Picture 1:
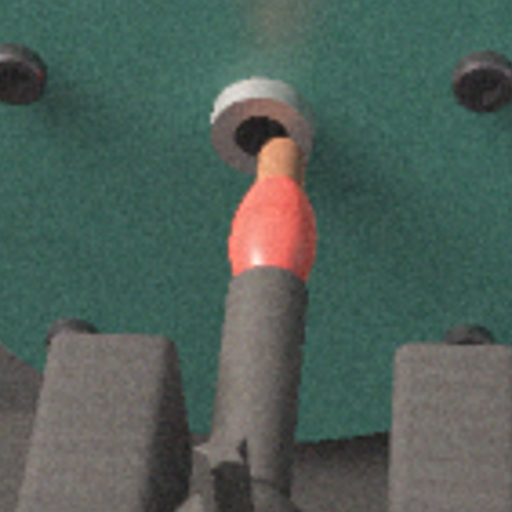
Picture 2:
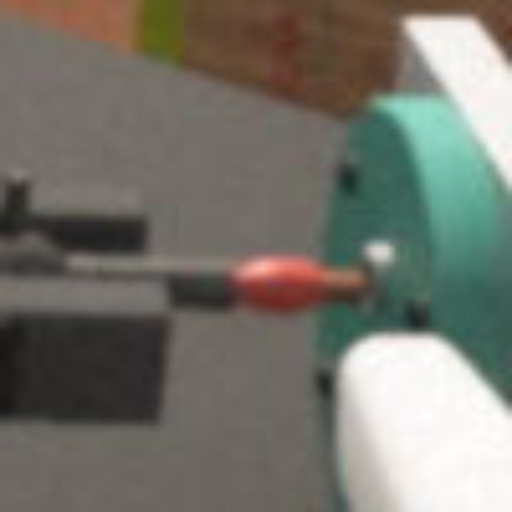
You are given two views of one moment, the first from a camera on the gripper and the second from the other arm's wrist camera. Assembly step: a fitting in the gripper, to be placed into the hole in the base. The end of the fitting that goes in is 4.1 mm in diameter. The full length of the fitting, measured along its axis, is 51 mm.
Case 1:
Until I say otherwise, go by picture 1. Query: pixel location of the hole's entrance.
x=262, y=137
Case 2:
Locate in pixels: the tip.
x=283, y=153
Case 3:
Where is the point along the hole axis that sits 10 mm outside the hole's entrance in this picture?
x=254, y=220
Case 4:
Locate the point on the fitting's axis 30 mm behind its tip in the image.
x=255, y=412
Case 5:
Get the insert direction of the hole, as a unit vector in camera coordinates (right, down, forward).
[0.02, -0.85, 0.53]
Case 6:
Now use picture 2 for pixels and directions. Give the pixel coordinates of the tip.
x=362, y=290
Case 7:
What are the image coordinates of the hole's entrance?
x=366, y=278
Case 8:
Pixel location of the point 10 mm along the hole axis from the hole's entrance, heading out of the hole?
x=292, y=278
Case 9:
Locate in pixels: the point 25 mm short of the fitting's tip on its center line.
x=173, y=285
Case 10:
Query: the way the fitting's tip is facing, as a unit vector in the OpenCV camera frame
[0.99, 0.03, 0.11]
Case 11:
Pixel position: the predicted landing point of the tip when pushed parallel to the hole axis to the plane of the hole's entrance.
x=369, y=290
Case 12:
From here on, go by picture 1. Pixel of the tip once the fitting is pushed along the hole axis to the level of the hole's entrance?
x=284, y=145
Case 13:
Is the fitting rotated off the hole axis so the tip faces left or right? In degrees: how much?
Right, 1°
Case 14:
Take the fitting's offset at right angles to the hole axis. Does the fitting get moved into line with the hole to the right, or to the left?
left
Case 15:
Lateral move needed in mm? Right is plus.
-2.0 mm
